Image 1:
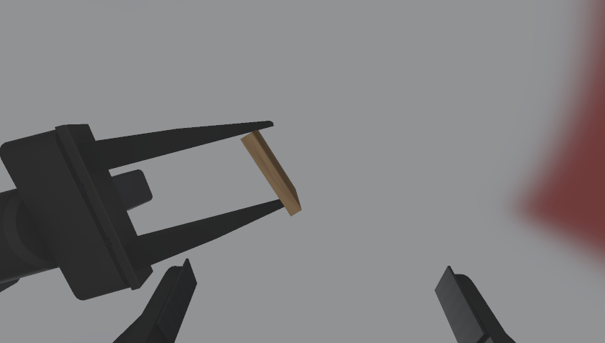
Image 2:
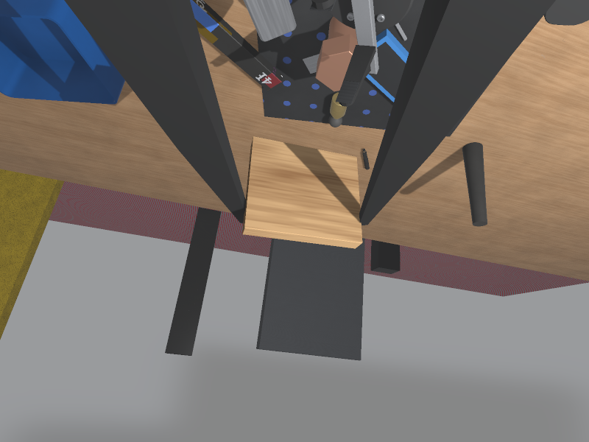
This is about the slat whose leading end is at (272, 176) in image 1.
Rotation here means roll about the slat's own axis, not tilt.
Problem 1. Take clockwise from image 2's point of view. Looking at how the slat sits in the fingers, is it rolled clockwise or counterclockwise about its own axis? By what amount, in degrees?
17° clockwise
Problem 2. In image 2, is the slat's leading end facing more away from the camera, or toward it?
Away
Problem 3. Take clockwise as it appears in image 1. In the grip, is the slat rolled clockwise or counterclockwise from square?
Counterclockwise
